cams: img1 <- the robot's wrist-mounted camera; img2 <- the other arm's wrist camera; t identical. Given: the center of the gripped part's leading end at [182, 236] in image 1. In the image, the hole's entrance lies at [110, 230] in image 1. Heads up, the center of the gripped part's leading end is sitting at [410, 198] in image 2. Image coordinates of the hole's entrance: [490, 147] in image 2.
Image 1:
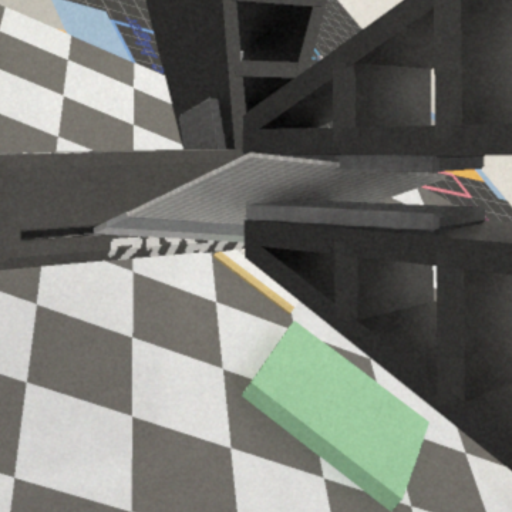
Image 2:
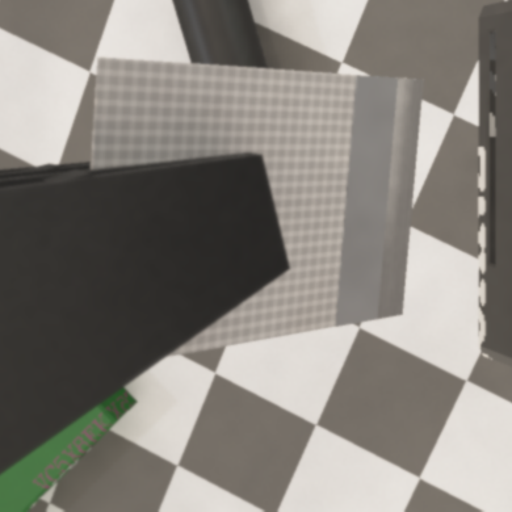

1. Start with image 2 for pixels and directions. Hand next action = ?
Tilt the gripped part's back end 16° further from the camera, pivoting on its leading end. Roll it 7° anticlockwise, as seen from its back end. Move the gripped part 5.8 mm toward the top of the picture and 0.7 mm nearer to the camera. Then push it straight in.
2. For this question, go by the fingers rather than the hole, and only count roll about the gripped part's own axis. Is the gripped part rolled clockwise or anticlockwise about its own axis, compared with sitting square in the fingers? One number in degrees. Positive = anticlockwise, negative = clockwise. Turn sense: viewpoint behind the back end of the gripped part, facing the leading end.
-7
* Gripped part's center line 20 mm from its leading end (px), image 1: [260, 204]
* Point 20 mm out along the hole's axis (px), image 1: [181, 241]
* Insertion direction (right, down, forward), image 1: [-0.53, -0.01, 0.85]
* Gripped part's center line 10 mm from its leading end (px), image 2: [344, 201]
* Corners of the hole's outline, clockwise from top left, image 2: [487, 31], [494, 30], [494, 264], [487, 263]
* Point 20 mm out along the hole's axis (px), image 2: [339, 149]
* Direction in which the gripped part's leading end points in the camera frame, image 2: [0.71, 0.01, 0.71]
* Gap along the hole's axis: 10.8 mm
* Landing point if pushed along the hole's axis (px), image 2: [489, 194]
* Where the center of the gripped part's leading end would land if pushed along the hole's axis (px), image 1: [144, 230]
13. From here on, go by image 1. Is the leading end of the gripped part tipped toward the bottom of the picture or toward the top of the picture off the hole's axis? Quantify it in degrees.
Down, 16°
